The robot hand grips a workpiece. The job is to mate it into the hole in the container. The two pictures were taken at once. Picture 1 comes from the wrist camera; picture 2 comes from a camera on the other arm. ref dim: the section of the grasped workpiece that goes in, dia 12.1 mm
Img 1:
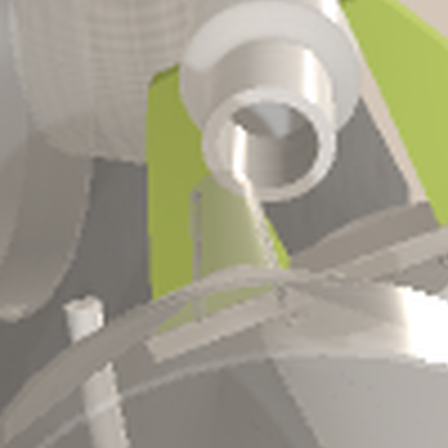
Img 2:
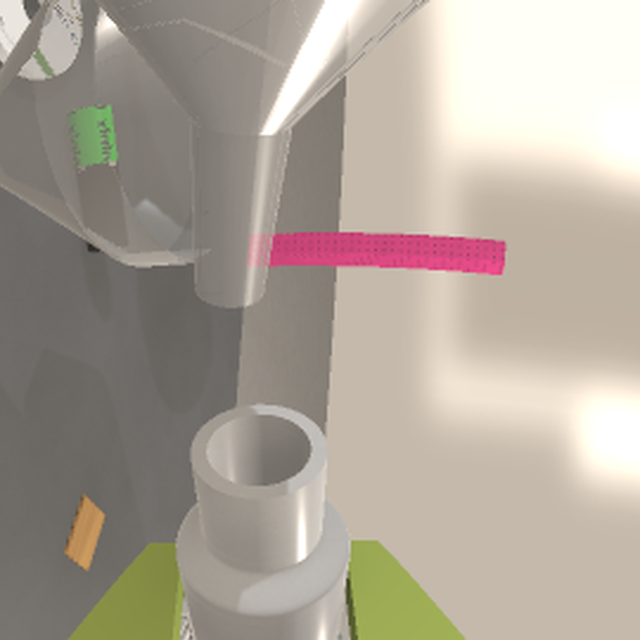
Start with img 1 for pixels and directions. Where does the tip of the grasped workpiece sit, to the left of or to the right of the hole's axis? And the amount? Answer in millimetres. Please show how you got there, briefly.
Tip at (224, 199), hole at (268, 145)
Gap along the axis ≈ 24.8 mm
Pushed straight in, it lands at (230, 118)
Its miss has a component of 39.4 px left
Scale that way ≈ 6.16 px/mm
Offset = 39.4 / 6.16 = 6.4 mm
So: 6.4 mm left
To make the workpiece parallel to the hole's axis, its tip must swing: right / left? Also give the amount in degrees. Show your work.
Tip at (224, 199)
50 mm back along its center line: (261, 435)
If it were straight, that would be at (206, 437)
The difference has a component of 55.2 px right
At about 8.91 px/mm, that's 55.2 / 8.91 = 6.2 mm
Its back end leans asin(6.2 / 50) = 7° that way, so its tip points left
So: 7 deg right
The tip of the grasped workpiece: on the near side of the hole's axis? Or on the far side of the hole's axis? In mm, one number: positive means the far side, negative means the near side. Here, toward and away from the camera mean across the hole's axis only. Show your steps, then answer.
Img 1: tip at (224, 199), hole at (268, 145)
Img 2: tip at (229, 289), hole at (258, 448)
Let g be the gap along the axis, d the offset away from img 1's camera, and s the offset to the right in img 1
s ≈ -6.4 mm
In img 1 it looks 7.9 mm out along the axis: 0.49 g + 0.87 d + 0.03 s = 7.9
In img 2 it looks 23.1 mm out along the axis: 0.73 g - 0.6 d - 0.34 s = 23.1
Solving: g = 24.8 mm, d = -4.7 mm
So: -4.7
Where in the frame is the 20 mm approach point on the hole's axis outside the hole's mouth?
(267, 210)
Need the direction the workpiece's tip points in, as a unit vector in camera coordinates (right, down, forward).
[-0.11, -0.72, 0.69]
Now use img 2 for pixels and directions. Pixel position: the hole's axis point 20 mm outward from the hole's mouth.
(254, 343)
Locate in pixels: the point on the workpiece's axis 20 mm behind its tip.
(238, 159)
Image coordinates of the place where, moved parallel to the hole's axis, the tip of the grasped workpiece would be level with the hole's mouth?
(238, 418)
